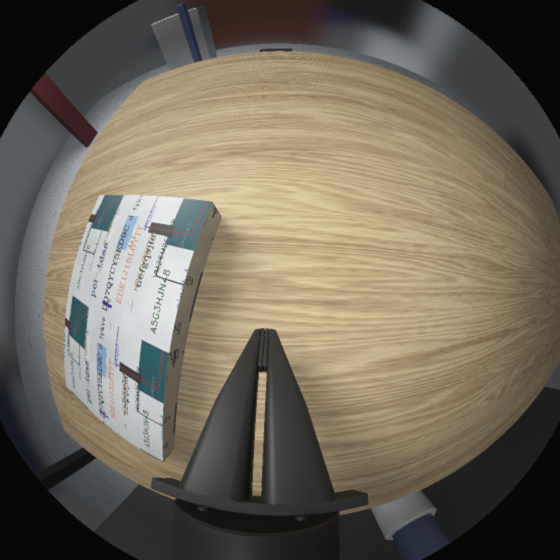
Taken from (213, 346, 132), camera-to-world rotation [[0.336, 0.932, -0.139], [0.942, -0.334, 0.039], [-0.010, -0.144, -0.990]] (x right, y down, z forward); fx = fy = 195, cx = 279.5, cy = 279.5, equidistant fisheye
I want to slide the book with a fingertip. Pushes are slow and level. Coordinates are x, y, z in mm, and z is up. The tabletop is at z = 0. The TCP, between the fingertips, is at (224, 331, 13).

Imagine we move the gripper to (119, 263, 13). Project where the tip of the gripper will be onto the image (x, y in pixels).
(146, 227)

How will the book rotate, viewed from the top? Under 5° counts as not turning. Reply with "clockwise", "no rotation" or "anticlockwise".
anticlockwise
